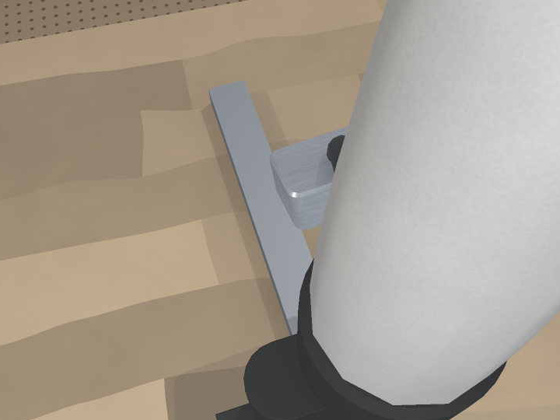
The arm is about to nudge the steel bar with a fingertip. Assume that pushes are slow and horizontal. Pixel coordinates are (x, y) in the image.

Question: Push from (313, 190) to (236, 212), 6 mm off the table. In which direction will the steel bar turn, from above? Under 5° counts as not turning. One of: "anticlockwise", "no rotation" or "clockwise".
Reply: anticlockwise
